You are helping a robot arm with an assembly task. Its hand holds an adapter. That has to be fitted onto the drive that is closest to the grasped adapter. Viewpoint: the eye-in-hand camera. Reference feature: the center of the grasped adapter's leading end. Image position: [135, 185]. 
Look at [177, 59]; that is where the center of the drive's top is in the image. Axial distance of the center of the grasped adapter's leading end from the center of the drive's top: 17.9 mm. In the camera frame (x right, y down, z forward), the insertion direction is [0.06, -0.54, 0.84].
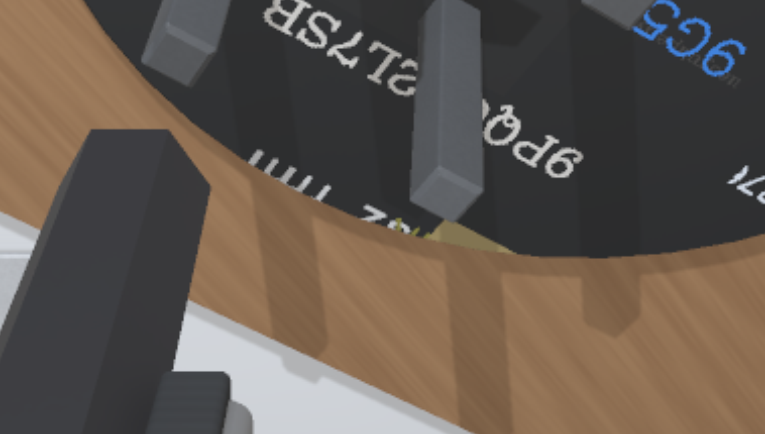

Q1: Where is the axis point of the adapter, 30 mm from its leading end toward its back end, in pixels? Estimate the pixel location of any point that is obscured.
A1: [68, 403]
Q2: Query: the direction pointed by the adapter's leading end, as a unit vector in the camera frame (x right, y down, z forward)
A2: [0.00, -0.42, 0.91]
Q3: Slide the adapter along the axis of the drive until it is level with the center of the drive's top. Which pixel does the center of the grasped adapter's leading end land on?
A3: [171, 75]
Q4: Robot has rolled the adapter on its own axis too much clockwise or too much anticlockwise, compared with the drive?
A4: anticlockwise
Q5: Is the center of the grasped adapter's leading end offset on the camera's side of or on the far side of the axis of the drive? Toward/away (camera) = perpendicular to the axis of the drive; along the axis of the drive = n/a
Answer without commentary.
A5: Far side
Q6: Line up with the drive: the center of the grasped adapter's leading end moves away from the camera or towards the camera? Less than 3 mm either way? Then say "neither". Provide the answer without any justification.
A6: neither
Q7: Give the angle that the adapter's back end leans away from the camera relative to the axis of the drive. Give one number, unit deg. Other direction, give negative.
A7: -9
